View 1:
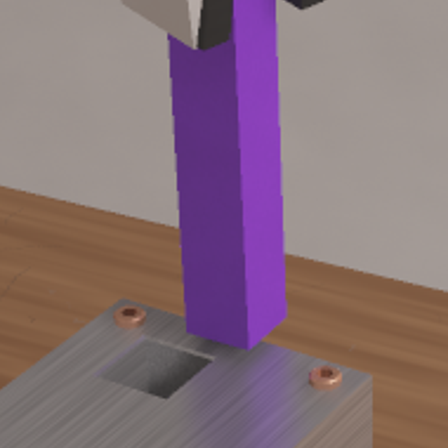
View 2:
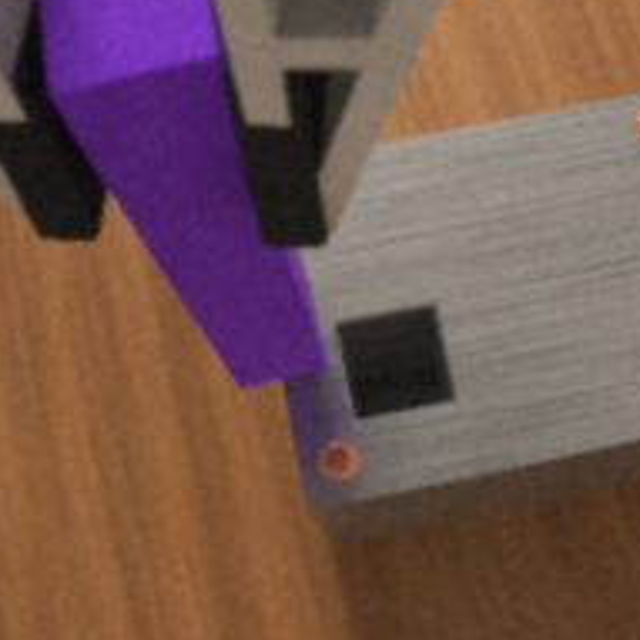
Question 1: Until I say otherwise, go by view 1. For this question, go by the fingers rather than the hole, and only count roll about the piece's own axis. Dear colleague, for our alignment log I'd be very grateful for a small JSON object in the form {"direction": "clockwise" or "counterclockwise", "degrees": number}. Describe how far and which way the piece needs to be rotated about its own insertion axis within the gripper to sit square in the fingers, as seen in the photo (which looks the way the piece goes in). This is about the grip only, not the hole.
{"direction": "clockwise", "degrees": 16}
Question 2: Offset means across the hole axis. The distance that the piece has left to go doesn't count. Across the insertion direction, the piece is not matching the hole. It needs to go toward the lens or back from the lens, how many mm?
Toward the lens, 8.5 mm.
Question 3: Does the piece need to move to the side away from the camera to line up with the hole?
No
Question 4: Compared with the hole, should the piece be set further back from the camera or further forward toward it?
Further forward
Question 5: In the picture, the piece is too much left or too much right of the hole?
Too much right
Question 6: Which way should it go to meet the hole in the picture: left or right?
Left
